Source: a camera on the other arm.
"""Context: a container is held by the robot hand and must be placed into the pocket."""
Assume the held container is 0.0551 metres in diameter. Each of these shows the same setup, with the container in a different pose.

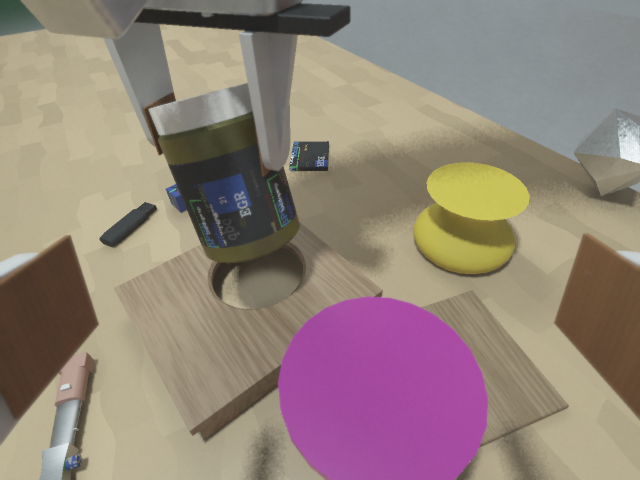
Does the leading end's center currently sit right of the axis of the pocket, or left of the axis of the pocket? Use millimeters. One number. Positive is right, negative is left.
+2.0

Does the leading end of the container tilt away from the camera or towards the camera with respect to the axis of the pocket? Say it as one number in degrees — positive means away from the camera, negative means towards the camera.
-20.3

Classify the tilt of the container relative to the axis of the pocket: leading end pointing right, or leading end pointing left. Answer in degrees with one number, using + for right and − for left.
+6.1

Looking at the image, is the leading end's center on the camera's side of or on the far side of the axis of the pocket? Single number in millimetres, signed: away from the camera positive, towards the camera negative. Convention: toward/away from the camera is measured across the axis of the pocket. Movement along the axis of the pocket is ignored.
-7.8
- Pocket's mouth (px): [257, 269]
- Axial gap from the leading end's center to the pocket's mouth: 32.9 mm

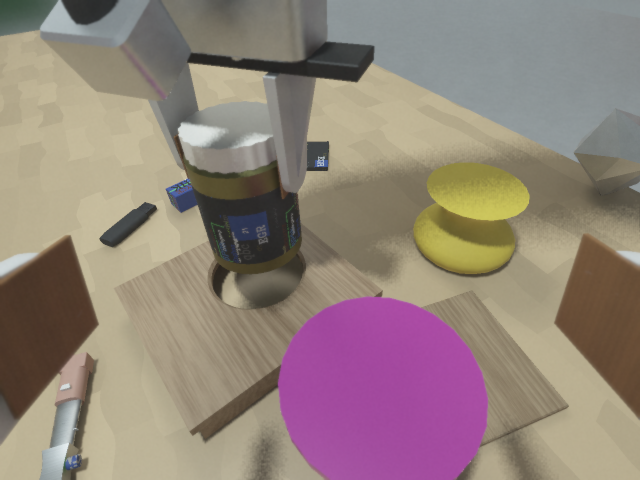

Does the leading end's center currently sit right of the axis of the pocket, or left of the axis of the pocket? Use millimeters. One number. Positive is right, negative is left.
+4.0

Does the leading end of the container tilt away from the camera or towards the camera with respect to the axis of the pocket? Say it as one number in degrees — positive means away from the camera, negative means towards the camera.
-1.5

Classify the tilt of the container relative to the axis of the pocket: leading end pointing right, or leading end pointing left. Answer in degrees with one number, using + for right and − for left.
-0.3

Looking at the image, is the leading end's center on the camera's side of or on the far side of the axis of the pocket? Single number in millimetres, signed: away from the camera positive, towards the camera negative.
+5.2
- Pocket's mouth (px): [257, 269]
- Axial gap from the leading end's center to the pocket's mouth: 16.9 mm

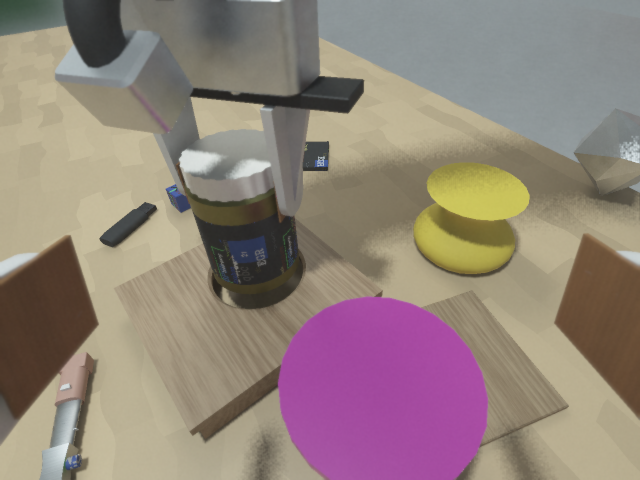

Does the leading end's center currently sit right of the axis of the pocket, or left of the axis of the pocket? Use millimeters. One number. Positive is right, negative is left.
+0.7

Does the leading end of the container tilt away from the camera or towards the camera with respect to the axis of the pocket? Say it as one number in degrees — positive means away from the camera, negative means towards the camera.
-2.0

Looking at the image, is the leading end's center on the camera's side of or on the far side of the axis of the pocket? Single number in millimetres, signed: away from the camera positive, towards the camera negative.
+3.1
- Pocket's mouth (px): [257, 269]
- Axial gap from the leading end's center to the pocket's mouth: 2.5 mm
